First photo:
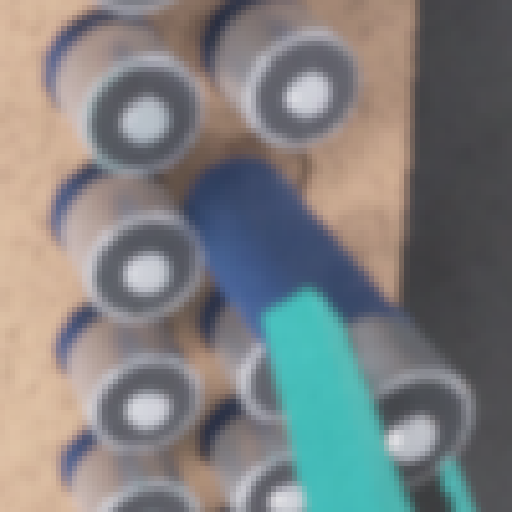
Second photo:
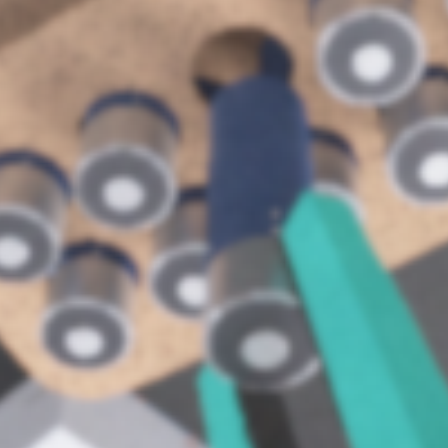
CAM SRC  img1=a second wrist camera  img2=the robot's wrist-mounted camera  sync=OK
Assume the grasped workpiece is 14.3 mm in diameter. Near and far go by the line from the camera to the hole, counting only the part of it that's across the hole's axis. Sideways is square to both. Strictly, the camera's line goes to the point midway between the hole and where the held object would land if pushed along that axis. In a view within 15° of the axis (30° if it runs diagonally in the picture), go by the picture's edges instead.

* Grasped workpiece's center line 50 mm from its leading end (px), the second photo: [264, 344]
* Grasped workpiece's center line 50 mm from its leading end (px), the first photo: [409, 433]
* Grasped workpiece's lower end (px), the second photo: [257, 117]
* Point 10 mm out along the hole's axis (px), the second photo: [244, 107]
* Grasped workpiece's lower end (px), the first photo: [234, 206]
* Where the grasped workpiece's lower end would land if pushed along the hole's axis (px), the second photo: [257, 98]
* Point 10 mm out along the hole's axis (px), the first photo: [285, 220]
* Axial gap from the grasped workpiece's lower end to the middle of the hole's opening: 5.3 mm
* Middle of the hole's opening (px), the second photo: [243, 72]
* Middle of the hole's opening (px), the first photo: [255, 184]
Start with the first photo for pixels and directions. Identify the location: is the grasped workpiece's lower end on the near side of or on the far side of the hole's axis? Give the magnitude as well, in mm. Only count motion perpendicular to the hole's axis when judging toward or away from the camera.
Near side, 3.2 mm
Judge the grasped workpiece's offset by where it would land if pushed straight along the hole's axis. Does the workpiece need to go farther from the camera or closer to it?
Farther from the camera, by 3.2 mm.
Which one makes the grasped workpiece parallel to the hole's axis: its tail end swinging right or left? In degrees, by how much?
0 degrees
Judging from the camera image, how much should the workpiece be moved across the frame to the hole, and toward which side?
3.7 mm toward the right
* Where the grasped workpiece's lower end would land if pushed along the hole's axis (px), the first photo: [219, 187]
